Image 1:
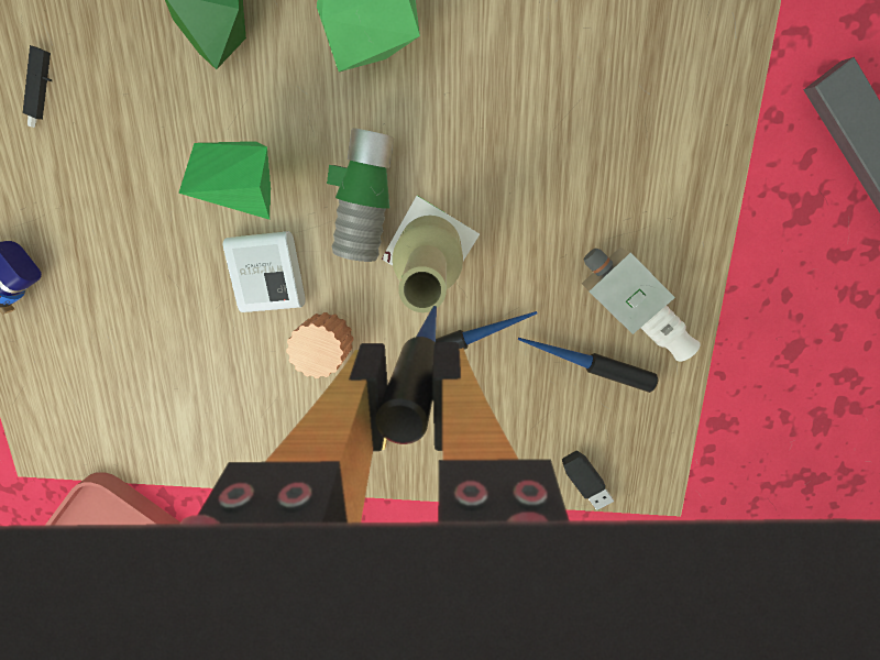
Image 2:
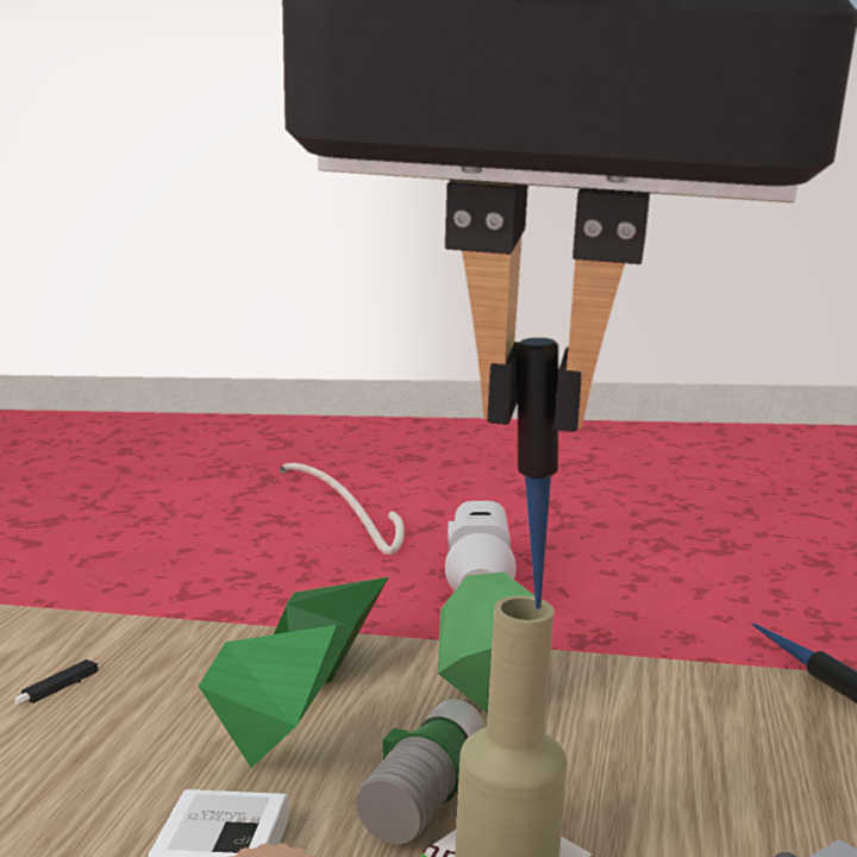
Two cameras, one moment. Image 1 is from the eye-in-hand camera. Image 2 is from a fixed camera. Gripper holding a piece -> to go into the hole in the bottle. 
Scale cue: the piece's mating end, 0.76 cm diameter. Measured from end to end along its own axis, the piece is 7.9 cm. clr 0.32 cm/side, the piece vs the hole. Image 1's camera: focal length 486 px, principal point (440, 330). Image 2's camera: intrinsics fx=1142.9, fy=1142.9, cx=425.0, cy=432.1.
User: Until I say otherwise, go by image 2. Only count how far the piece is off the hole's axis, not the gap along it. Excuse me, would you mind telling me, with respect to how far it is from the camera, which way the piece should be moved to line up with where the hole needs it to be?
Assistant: Farther from the camera

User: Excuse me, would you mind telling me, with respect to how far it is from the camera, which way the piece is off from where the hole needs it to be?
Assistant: Too near the camera

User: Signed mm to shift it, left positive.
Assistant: 4.0 mm

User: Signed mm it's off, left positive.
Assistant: -4.0 mm

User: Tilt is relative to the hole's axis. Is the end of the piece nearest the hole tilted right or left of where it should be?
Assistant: right

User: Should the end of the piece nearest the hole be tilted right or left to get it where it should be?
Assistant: left

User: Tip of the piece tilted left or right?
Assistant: Right
